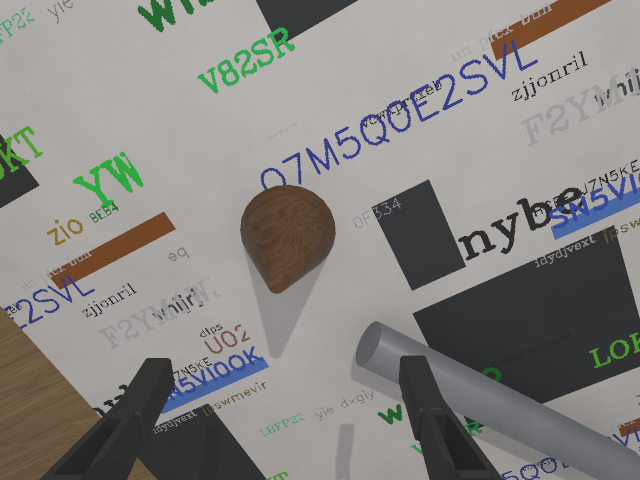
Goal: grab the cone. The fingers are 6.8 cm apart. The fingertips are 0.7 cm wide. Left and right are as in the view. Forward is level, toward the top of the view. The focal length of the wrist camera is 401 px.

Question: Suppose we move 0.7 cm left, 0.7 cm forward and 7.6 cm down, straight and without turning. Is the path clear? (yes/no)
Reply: yes

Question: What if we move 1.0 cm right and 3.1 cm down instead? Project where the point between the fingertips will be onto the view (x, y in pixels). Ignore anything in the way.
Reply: (320, 315)

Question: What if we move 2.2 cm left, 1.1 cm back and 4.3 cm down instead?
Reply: (240, 324)

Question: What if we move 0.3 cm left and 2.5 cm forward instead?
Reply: (273, 295)

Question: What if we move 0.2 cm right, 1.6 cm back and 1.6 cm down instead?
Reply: (297, 377)

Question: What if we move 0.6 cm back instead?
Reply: (287, 387)

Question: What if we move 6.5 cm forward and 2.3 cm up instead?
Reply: (267, 166)

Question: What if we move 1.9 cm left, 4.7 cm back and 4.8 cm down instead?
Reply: (254, 387)

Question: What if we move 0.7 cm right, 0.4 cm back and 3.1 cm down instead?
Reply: (312, 326)
